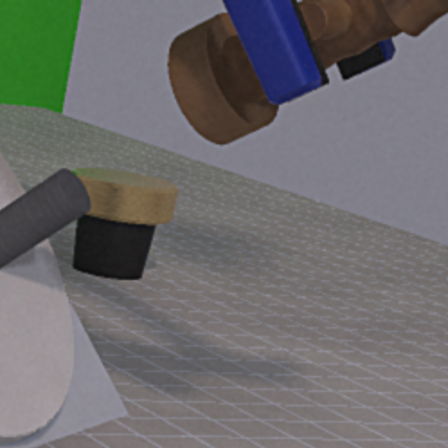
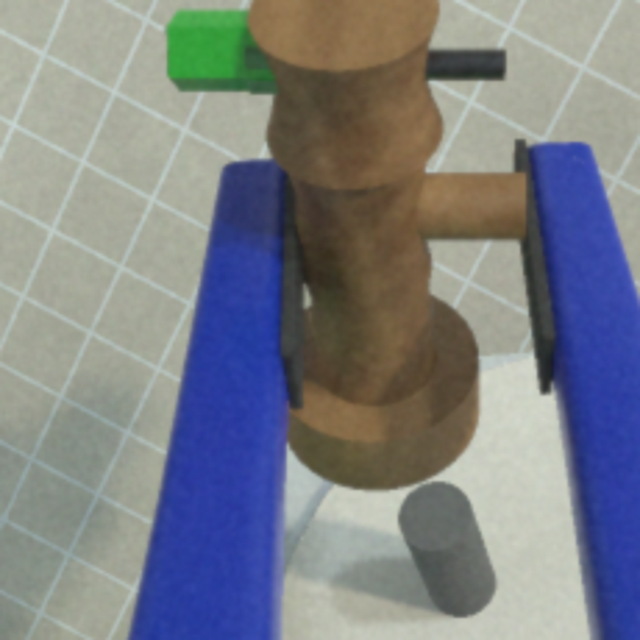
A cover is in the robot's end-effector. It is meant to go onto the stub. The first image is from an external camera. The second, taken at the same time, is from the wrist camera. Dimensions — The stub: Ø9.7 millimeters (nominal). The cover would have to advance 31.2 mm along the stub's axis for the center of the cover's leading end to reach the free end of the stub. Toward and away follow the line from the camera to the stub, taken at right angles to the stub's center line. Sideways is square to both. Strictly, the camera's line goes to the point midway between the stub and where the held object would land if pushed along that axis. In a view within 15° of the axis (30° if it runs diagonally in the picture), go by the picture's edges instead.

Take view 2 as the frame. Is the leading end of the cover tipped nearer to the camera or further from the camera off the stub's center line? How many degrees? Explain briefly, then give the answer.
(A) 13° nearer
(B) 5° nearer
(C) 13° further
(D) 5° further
Leading end at (380, 411)
50 mm back along its center line: (346, 38)
If it were straight, that would be at (254, 104)
The difference has a component of 37.6 px further from the camera
At about 8.51 px/mm, that's 37.6 / 8.51 = 4.4 mm
Its back end leans asin(4.4 / 50) = 5° that way, so its leading end points nearer to the camera
=> B
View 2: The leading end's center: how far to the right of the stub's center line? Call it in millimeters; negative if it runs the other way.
-1.3
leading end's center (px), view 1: (203, 89)
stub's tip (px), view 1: (74, 190)
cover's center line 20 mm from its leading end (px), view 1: (297, 42)
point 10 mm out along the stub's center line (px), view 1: (116, 162)
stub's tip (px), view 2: (435, 515)
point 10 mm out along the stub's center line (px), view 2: (420, 479)
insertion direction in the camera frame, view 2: [0.16, 0.58, 0.80]
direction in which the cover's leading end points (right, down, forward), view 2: [0.02, 0.70, 0.72]
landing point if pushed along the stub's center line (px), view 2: (431, 533)
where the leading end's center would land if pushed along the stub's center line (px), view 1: (70, 178)
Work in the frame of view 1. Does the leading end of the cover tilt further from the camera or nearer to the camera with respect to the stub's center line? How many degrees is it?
10° further
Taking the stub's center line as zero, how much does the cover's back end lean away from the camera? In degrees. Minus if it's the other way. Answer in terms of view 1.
-10
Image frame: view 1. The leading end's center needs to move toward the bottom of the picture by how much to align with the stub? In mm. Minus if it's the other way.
2.3
